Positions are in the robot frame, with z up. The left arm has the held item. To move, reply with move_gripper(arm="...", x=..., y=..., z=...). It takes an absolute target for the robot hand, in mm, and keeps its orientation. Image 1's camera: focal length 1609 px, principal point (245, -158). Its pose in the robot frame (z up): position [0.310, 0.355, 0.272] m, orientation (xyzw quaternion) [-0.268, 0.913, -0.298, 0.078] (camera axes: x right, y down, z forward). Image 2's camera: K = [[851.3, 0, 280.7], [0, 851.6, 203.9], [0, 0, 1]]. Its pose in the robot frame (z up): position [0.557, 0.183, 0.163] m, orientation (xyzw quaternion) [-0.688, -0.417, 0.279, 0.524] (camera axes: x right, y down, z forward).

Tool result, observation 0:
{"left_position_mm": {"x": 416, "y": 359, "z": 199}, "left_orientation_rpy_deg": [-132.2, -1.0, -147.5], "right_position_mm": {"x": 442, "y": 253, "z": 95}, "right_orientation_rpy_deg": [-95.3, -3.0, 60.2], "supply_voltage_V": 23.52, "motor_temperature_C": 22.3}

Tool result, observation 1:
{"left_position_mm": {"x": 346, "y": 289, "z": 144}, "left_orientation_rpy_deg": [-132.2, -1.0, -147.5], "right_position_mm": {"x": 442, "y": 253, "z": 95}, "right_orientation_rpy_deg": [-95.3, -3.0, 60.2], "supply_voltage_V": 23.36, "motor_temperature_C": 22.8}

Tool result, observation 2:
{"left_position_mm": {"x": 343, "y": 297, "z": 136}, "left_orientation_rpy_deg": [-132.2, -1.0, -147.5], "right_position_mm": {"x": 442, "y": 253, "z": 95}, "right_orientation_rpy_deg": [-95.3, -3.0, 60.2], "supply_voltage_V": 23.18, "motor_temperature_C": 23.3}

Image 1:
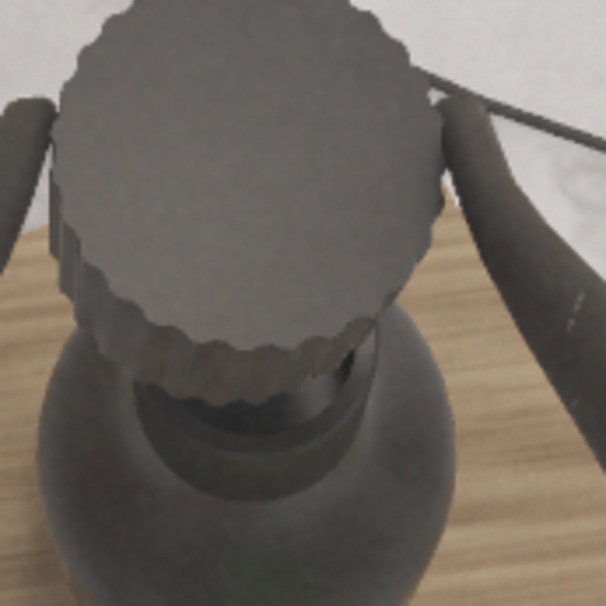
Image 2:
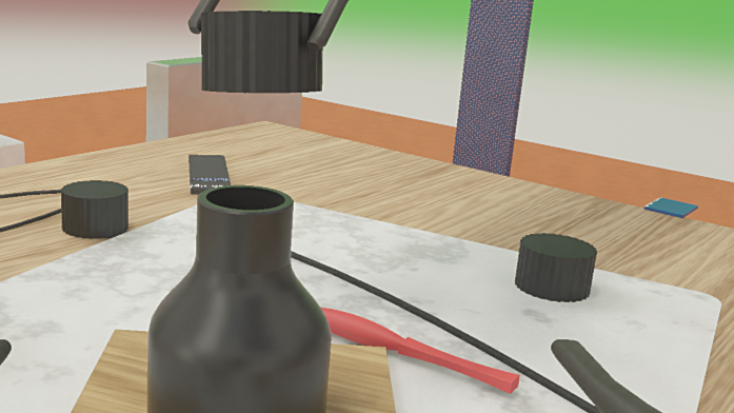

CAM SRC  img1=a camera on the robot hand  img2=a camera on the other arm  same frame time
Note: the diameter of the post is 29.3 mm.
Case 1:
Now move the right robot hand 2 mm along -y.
move_gripper(arm="right", x=442, y=251, z=95)
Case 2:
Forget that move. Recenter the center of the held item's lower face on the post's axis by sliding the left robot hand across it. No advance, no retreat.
move_gripper(arm="left", x=340, y=294, z=136)
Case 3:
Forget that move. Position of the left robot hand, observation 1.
{"x": 346, "y": 289, "z": 144}
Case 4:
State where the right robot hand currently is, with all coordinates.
{"x": 442, "y": 253, "z": 95}
